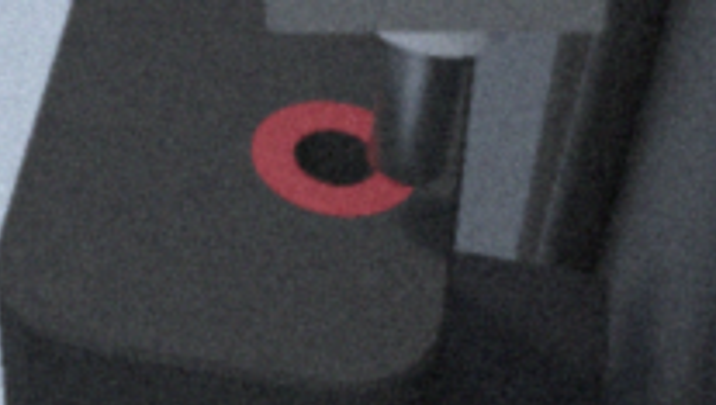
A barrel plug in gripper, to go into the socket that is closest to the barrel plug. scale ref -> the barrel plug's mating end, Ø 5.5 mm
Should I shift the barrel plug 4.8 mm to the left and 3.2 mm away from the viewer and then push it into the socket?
No. Swing the barrel plug's back end 6° toward the viewer, pivoting on its tip. Then make that move, and guide it straight in.

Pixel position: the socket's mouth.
[335, 158]

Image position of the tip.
[404, 170]

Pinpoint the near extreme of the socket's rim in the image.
[330, 186]

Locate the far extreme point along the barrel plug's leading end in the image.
[406, 154]

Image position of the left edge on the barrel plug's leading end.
[376, 165]

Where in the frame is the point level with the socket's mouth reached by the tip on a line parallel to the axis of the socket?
[398, 200]

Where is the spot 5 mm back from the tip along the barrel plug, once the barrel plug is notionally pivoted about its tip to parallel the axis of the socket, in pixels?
[414, 107]
